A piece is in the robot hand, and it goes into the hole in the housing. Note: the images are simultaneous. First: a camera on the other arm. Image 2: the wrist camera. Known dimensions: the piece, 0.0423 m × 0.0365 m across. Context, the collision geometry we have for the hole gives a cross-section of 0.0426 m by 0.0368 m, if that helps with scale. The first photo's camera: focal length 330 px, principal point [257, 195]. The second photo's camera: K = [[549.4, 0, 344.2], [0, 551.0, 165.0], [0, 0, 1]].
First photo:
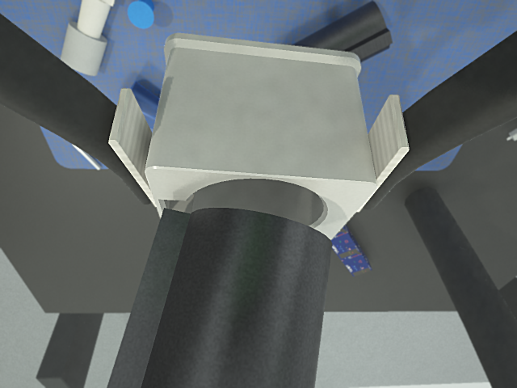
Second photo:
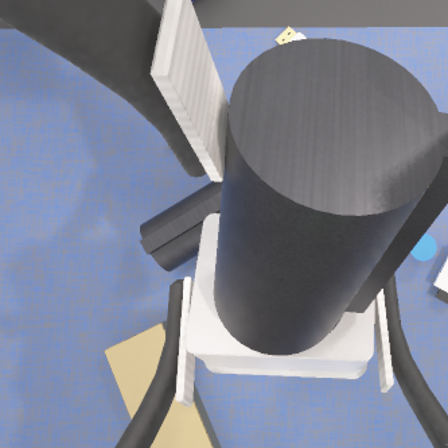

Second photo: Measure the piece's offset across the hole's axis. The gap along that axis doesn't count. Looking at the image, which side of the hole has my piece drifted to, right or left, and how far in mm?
Left, 1 mm
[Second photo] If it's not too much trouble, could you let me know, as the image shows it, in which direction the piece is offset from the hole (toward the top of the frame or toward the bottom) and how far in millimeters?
Toward the bottom of the frame, 3 mm
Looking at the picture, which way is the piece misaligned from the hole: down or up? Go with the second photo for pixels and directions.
Down
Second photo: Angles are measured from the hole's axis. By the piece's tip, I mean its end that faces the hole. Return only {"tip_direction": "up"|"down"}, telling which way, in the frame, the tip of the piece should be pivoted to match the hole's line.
{"tip_direction": "up"}
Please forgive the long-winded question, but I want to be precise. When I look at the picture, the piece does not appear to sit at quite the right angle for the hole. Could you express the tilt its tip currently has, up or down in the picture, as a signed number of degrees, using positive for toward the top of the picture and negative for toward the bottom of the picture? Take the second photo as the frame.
-8°
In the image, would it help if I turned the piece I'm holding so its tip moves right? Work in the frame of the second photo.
Yes
